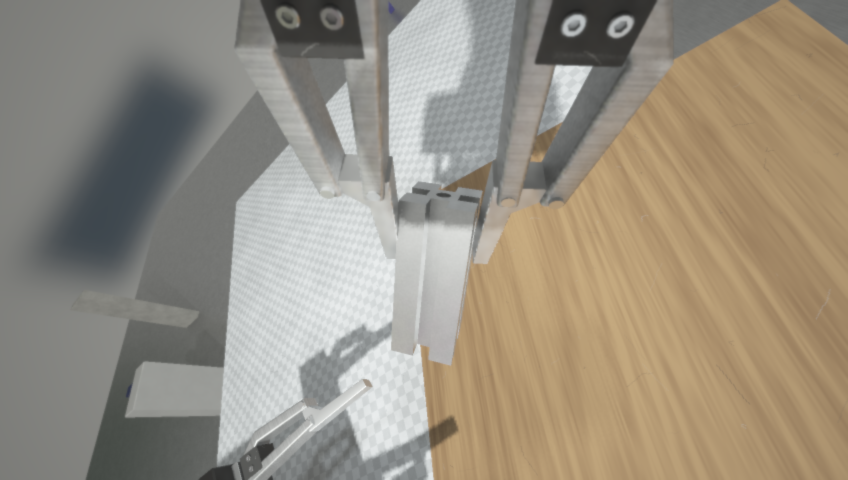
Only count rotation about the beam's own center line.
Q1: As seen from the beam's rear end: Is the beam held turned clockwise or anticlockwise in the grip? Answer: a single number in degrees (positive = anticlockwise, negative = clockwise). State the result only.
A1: -11
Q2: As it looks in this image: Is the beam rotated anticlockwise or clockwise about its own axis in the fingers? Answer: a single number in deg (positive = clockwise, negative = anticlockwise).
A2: 11
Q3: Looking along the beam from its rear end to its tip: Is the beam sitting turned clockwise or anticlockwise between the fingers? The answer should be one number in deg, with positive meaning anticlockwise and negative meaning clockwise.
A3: -11
